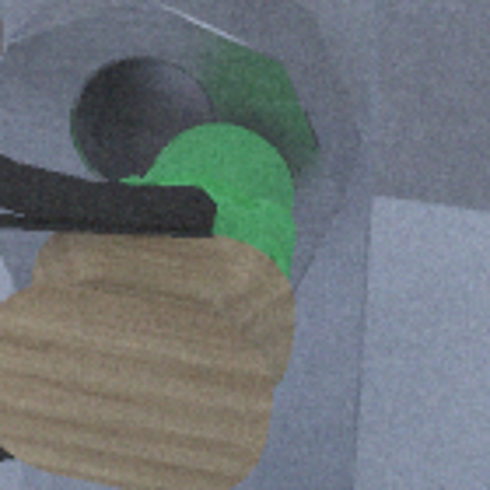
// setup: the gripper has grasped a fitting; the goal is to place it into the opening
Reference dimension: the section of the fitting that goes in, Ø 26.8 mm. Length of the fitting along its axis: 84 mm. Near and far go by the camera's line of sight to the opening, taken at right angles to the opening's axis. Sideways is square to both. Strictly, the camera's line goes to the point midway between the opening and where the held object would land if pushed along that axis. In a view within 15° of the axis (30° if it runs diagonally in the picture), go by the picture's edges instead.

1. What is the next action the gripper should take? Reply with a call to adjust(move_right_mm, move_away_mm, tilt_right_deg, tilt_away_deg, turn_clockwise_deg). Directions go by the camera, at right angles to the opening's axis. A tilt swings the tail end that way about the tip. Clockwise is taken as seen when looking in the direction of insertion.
adjust(-18.2, 0.1, 0, 6, 0)
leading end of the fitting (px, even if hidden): (222, 191)
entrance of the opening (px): (144, 130)
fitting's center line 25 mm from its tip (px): (198, 239)
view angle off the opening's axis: 26 deg
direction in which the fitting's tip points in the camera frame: [0.22, -0.20, 0.96]
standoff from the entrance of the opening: 5.9 mm
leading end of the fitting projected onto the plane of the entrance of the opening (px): (228, 178)
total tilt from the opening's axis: 6 deg
